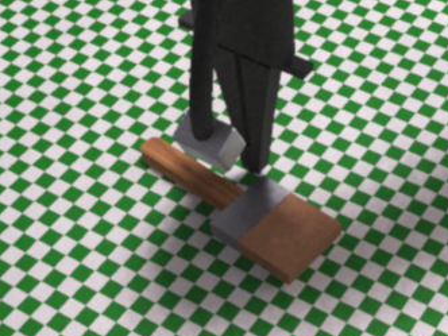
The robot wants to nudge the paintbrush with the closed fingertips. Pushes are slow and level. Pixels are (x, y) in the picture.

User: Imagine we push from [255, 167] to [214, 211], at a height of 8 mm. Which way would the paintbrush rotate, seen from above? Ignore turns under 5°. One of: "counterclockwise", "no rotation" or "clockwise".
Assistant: counterclockwise
